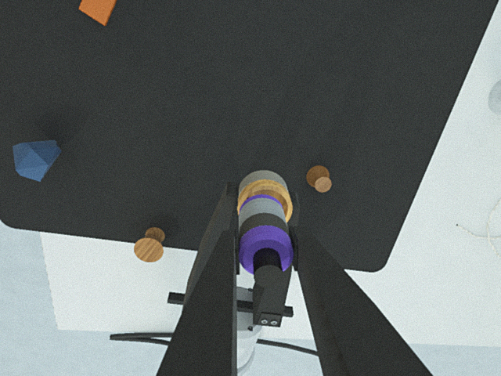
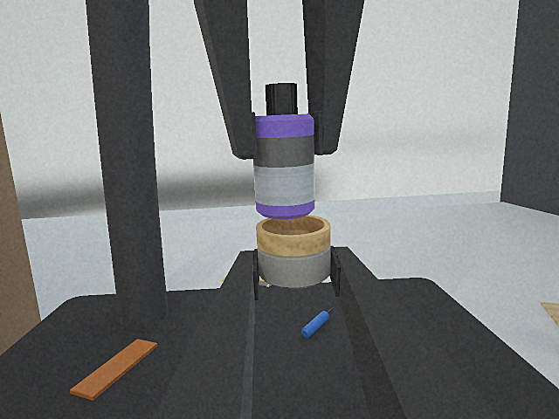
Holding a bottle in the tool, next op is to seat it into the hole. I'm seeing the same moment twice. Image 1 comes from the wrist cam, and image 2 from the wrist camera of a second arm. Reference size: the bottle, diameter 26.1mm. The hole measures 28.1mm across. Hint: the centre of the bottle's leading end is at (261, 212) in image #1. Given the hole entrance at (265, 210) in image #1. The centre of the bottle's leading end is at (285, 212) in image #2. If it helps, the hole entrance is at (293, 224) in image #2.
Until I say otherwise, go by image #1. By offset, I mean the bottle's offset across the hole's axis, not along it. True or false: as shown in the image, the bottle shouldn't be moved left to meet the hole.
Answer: True

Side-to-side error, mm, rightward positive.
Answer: -2.6 mm

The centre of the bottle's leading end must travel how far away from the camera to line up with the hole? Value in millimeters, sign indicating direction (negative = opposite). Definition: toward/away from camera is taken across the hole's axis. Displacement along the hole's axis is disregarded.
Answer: 2.1

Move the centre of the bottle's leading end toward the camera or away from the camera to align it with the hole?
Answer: Away
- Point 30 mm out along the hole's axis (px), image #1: (269, 239)
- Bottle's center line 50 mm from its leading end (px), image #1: (267, 270)
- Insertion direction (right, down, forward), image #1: [-0.03, -0.45, 0.89]
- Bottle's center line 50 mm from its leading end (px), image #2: (281, 94)
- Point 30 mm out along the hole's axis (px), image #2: (291, 157)
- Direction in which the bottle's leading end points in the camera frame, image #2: [0.04, 0.96, 0.26]
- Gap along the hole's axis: 5.6 mm
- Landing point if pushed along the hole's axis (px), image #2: (286, 224)
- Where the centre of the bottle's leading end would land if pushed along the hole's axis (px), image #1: (260, 207)
